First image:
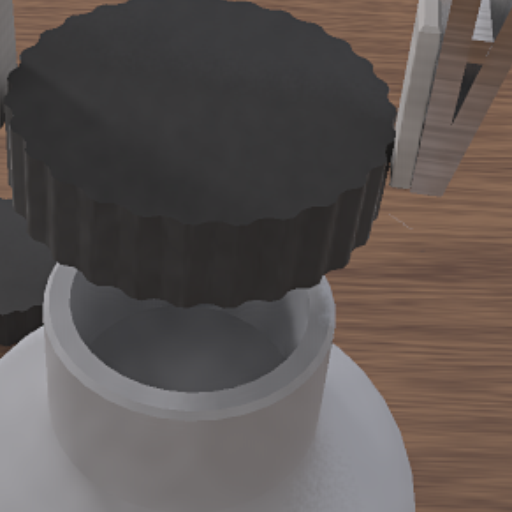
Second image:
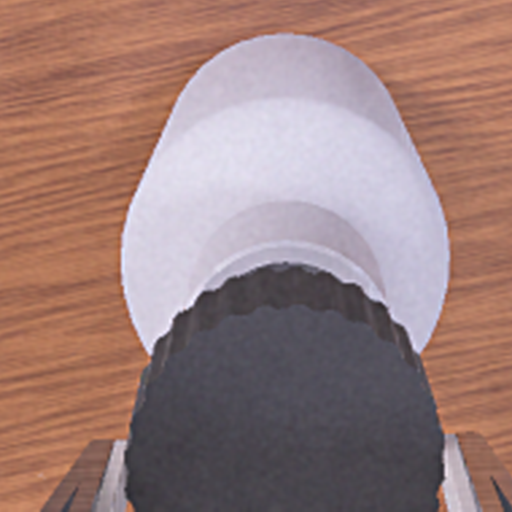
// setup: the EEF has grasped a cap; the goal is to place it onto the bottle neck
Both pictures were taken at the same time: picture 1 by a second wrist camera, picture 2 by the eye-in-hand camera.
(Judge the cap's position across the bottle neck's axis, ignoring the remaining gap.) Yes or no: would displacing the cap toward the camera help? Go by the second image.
No
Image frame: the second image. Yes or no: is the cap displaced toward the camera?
Yes
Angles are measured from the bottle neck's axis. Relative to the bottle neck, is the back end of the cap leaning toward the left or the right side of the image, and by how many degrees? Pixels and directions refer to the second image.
Toward the right side, 2 degrees
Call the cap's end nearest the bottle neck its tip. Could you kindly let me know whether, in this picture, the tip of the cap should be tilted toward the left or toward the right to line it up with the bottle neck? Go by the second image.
The tip should be tilted toward the right.
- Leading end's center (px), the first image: [195, 170]
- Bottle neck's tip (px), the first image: [190, 295]
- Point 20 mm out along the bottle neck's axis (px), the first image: [196, 180]
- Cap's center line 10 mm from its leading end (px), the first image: [201, 105]
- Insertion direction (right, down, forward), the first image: [-0.04, 0.81, 0.58]
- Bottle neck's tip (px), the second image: [286, 352]
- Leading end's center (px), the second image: [283, 413]
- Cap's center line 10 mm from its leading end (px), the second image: [285, 456]
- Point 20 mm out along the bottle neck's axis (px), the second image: [287, 423]
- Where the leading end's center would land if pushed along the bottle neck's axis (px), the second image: [283, 343]
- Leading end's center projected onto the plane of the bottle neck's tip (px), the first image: [188, 286]
